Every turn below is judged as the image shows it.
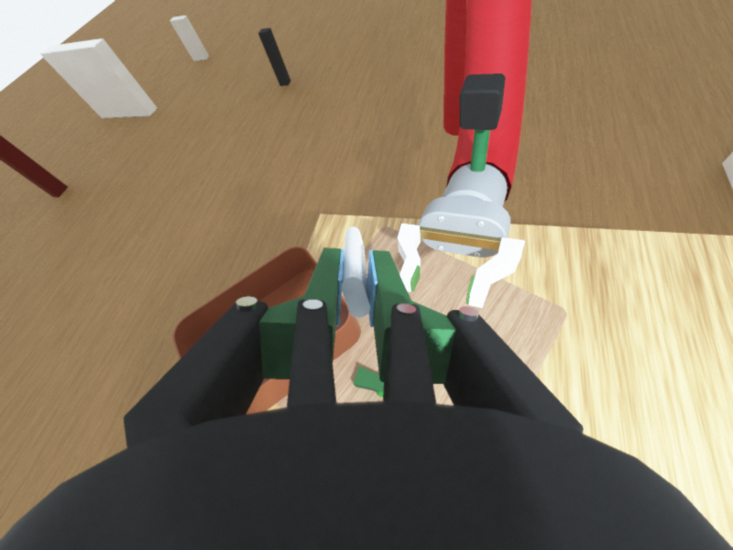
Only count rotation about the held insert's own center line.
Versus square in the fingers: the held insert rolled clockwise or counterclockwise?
Counterclockwise
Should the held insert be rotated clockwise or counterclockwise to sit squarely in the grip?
Clockwise
